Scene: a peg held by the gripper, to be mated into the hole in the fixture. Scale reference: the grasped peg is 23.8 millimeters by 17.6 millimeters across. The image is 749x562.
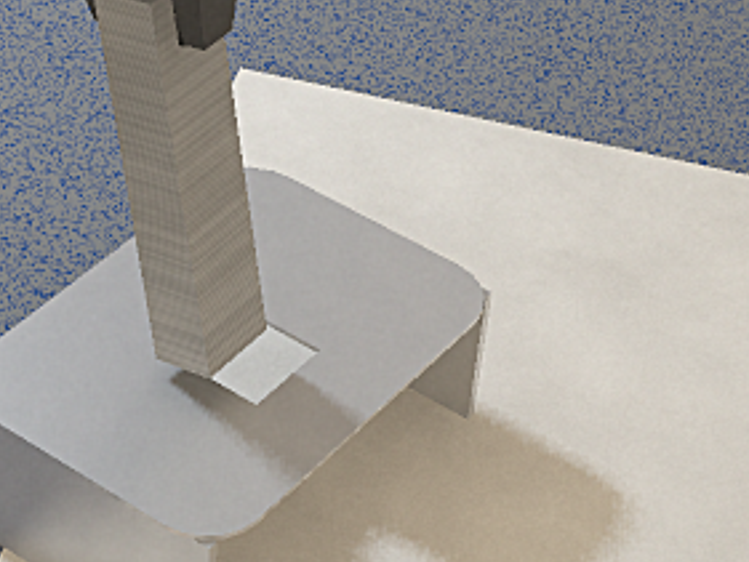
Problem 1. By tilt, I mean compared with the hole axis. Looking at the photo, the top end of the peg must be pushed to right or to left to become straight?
right

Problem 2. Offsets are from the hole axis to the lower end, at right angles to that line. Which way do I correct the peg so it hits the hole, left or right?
right

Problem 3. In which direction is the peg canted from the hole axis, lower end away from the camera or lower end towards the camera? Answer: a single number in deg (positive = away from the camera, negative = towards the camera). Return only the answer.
-6.2

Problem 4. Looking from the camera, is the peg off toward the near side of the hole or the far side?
Near side

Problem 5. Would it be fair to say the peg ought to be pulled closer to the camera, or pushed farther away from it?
pushed

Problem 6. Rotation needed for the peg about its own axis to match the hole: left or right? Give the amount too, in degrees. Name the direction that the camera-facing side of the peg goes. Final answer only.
left, 0.5 degrees

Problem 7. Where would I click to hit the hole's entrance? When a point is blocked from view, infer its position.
(256, 358)

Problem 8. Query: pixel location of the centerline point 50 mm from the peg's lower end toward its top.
(185, 179)

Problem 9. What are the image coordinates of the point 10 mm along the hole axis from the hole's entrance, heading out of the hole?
(258, 329)

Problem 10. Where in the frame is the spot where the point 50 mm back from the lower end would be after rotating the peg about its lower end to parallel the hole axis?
(221, 192)

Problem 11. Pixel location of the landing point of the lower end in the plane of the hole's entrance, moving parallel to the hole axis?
(210, 362)
